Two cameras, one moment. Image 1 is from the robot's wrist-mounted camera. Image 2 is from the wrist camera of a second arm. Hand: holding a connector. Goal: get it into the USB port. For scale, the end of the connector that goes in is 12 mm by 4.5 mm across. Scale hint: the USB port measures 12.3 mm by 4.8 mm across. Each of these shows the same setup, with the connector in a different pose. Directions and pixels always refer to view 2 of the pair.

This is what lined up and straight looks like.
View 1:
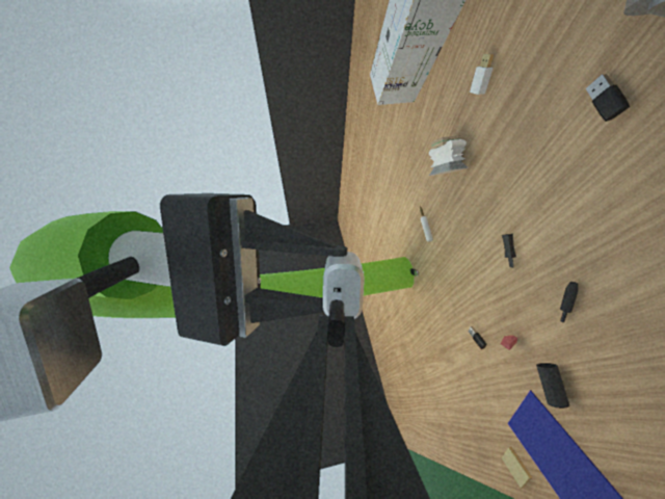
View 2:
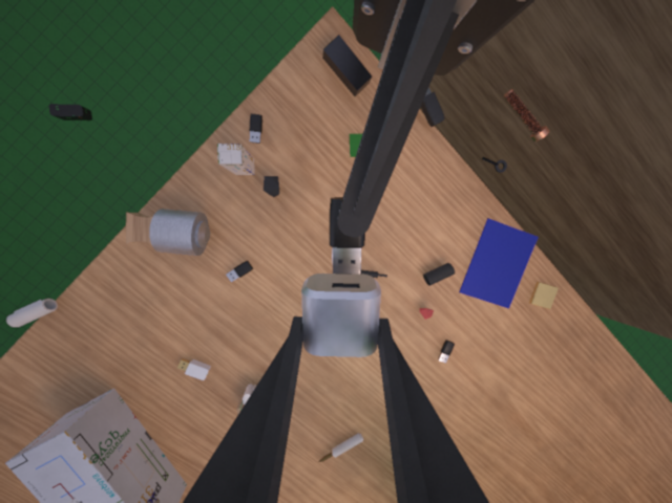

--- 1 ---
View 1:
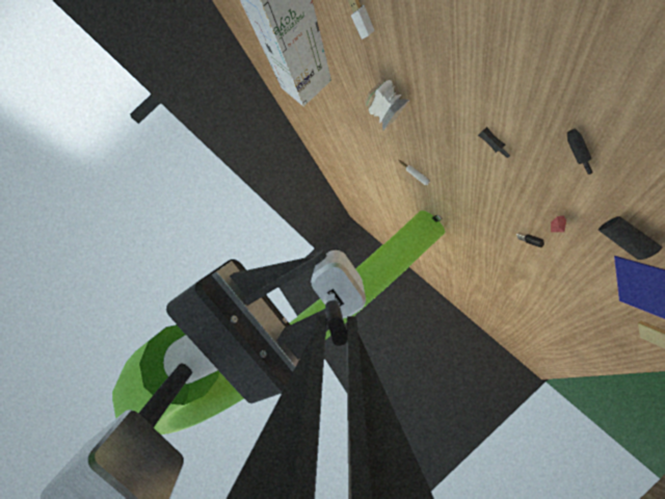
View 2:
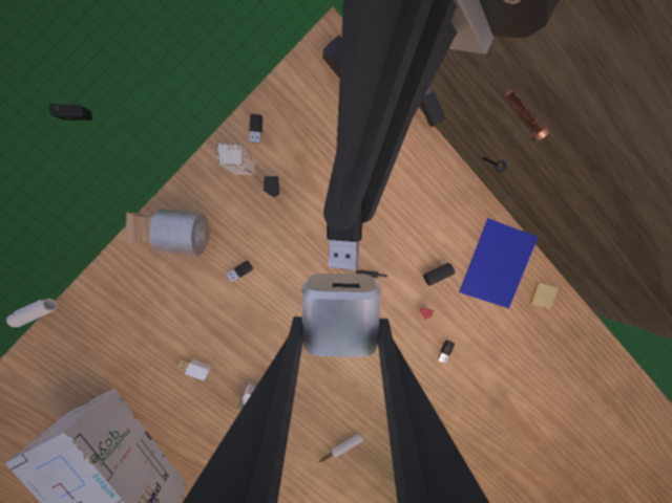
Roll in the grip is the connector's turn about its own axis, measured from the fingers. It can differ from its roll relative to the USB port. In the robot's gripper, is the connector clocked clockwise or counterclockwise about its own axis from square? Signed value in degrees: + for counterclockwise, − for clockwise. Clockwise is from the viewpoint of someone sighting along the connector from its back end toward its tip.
15
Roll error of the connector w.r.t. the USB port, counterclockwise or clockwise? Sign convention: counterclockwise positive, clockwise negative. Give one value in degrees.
-21
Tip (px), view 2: (343, 267)
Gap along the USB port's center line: 8.9 mm

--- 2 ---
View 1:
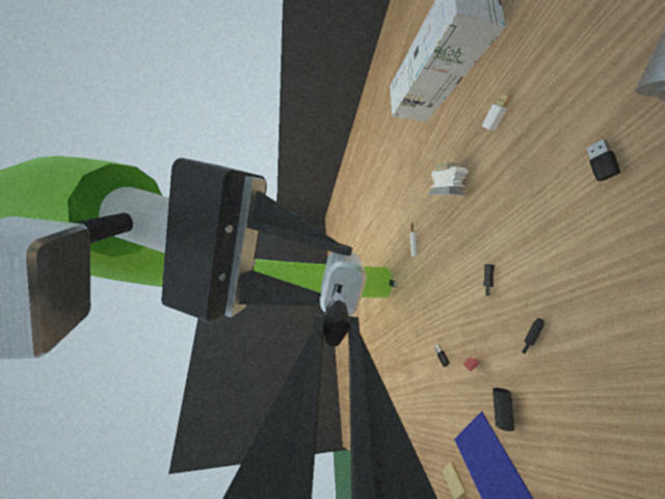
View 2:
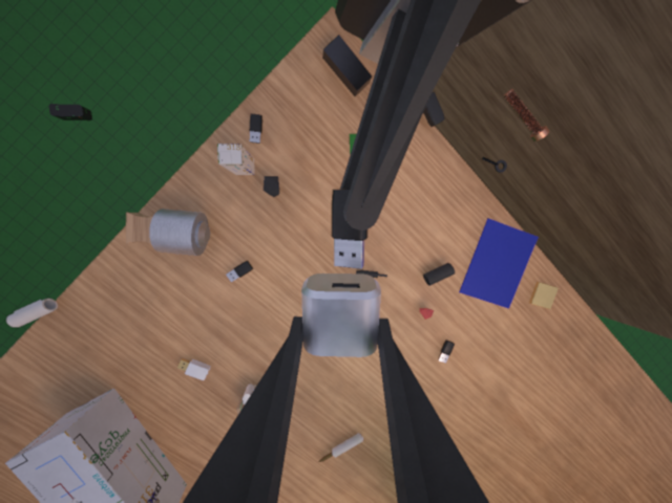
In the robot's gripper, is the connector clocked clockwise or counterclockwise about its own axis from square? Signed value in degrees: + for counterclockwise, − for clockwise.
-30
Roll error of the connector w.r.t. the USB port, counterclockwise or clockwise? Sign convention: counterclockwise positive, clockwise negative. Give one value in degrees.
-18
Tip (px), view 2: (349, 266)
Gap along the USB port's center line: 10.0 mm

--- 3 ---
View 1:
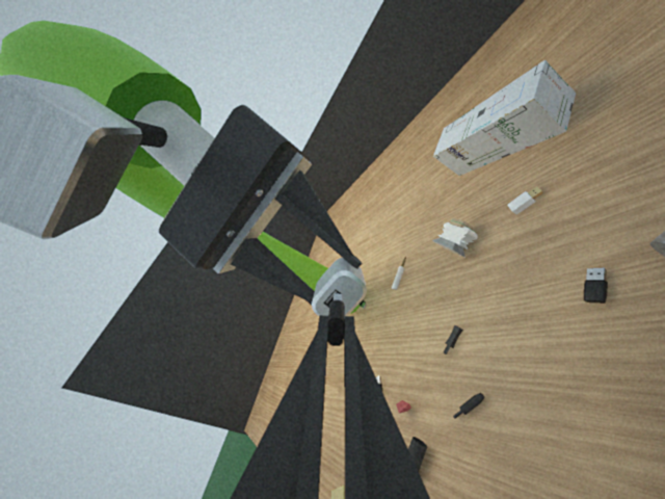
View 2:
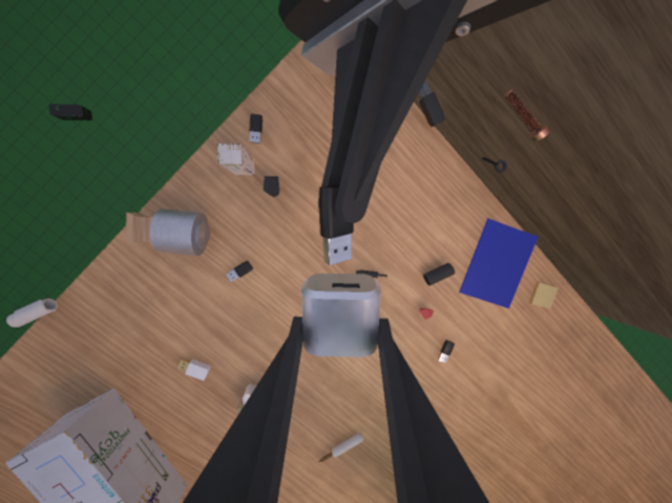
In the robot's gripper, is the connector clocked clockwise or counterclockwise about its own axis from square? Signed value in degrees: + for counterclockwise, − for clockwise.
0
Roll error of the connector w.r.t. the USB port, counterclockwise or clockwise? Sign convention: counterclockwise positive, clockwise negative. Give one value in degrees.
38
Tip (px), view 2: (337, 260)
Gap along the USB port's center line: 11.1 mm

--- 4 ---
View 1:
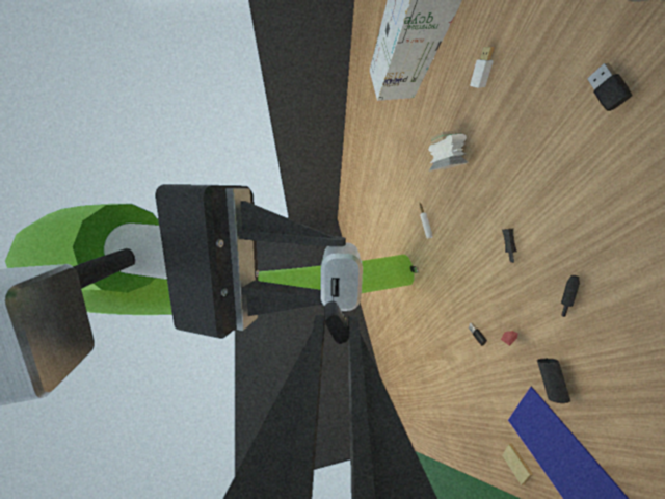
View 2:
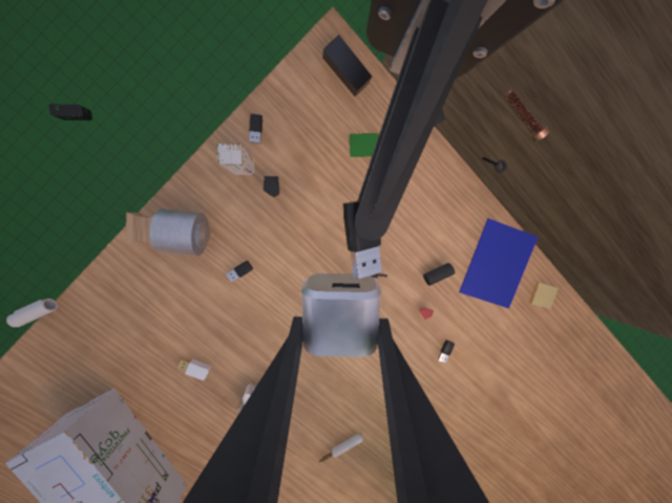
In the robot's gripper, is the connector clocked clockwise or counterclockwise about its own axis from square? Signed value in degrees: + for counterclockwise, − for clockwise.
30
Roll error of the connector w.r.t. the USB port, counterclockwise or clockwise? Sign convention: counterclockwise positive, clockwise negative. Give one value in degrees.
29
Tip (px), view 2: (367, 274)
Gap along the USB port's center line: 5.7 mm

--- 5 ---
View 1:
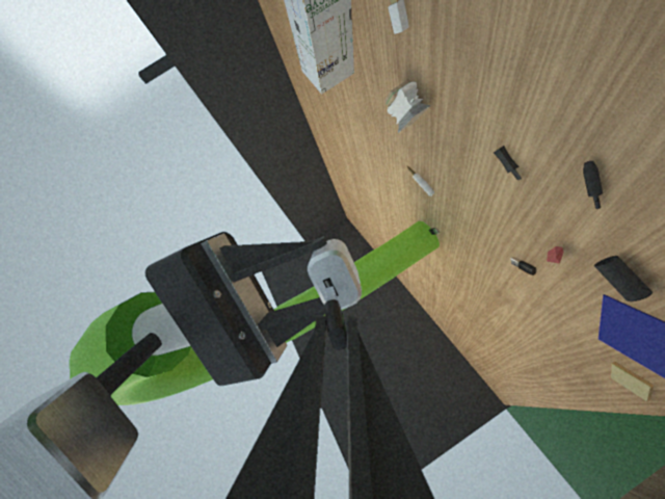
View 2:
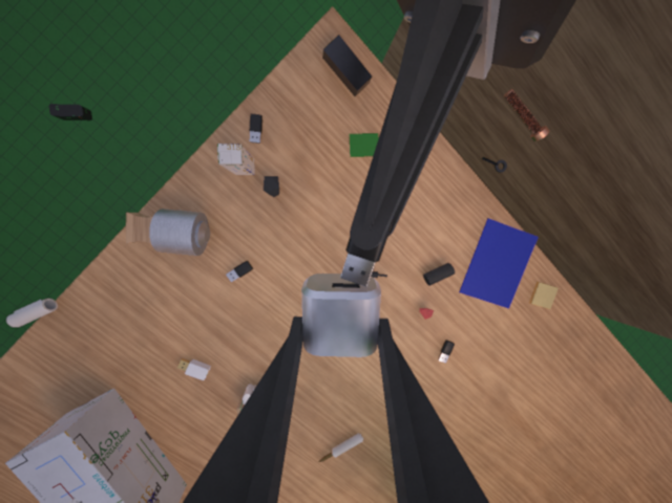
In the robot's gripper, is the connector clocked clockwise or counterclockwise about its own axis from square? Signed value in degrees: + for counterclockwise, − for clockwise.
16
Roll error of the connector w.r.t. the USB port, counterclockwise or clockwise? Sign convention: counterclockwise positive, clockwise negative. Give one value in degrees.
-9
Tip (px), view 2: (353, 280)
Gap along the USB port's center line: 2.6 mm
